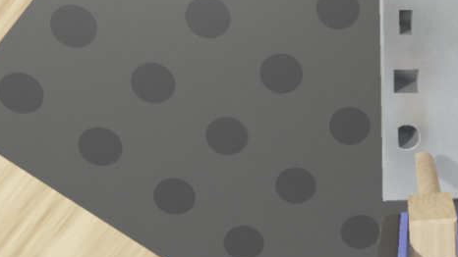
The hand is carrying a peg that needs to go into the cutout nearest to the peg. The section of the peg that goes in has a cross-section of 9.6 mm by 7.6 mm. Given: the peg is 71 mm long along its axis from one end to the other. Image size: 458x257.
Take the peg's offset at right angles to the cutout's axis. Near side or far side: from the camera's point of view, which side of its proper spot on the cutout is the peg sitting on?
Far side
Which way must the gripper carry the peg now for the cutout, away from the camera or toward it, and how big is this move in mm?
Toward the camera, 6 mm.
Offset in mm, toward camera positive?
-6 mm
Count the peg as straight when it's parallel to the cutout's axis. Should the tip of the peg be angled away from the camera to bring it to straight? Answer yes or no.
no
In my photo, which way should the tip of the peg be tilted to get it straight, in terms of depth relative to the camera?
Toward the camera
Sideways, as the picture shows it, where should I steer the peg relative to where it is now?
Further left
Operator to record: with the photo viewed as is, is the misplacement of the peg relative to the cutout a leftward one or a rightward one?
Rightward
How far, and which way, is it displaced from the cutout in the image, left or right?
5 mm right
